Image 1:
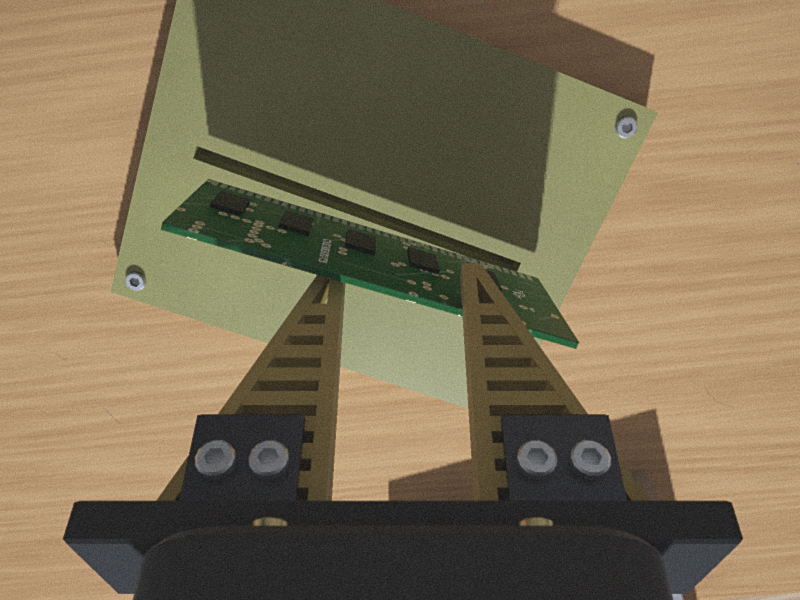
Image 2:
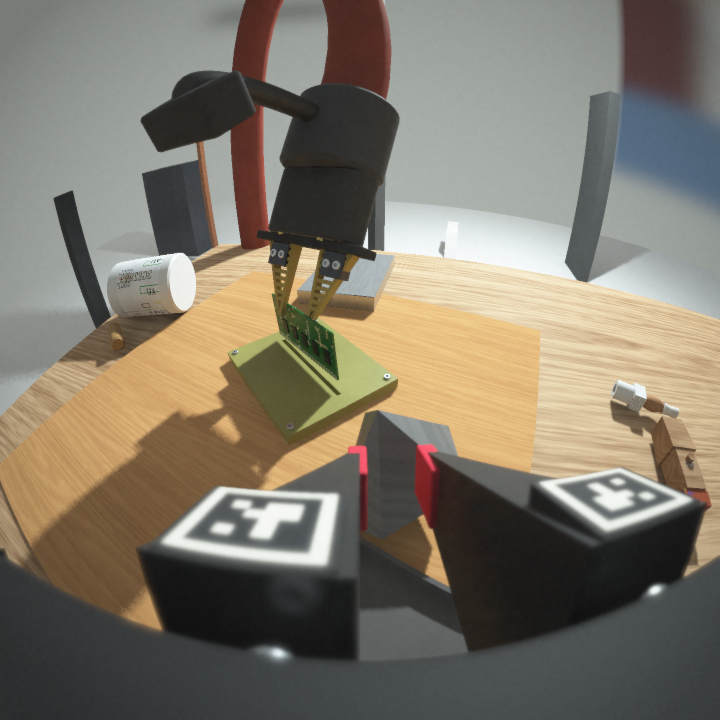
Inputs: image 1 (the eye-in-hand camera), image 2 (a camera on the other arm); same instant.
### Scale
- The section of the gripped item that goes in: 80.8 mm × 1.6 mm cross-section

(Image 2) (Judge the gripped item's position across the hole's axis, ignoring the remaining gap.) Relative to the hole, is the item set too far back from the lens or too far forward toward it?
Too far back from the lens, 5.3 mm.
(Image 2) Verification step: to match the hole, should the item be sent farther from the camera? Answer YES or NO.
NO
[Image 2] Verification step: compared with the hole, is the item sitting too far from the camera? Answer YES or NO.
YES
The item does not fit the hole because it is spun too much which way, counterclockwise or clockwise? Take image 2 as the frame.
counterclockwise
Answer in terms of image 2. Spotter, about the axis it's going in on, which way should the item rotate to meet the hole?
Clockwise
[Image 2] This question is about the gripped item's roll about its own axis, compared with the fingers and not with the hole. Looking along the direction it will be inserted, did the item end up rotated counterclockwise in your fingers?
No
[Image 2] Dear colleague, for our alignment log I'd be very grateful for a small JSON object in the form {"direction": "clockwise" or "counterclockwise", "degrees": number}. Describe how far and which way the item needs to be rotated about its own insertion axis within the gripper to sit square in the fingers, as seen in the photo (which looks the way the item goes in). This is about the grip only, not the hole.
{"direction": "counterclockwise", "degrees": 18}
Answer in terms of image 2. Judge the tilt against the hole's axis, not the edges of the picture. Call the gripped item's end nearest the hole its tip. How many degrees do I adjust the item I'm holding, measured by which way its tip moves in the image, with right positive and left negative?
-2°
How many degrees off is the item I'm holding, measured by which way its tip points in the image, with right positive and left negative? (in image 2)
2°
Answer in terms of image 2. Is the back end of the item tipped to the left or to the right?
left
